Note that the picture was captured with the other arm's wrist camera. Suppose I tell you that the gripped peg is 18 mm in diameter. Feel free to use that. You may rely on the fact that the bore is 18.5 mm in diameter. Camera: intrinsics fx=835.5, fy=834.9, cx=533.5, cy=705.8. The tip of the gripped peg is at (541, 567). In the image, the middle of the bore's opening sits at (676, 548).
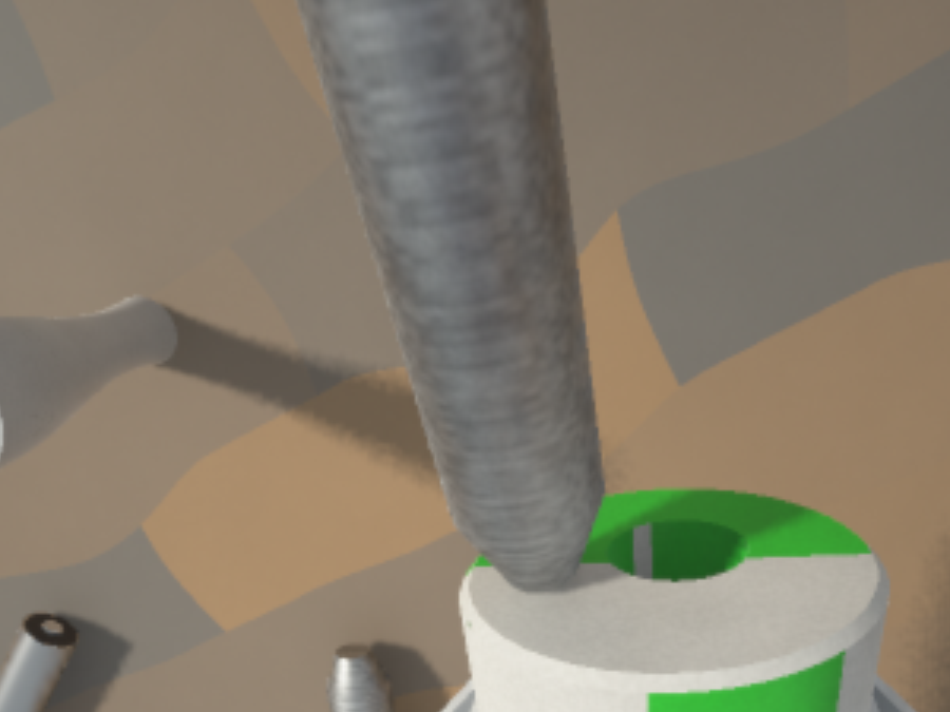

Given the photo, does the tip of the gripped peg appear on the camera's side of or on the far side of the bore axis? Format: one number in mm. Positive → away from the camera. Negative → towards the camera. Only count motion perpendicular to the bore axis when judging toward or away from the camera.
-7.8
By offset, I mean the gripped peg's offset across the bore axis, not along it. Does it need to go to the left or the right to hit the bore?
right
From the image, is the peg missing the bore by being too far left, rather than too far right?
Yes
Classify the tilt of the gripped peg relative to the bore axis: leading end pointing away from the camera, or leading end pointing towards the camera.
Away
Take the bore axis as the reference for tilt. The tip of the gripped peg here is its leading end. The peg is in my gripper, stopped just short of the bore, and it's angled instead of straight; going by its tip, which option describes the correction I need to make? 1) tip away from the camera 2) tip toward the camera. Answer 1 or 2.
2
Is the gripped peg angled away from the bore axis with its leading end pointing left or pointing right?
Right
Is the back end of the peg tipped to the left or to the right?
left
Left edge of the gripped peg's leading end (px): (505, 571)
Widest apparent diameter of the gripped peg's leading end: 74 px
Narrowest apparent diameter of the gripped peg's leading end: 48 px
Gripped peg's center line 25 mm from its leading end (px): (502, 382)
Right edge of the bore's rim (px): (748, 544)
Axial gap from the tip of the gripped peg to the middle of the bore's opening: 2.3 mm
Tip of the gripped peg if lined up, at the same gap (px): (676, 532)
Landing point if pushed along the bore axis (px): (543, 584)
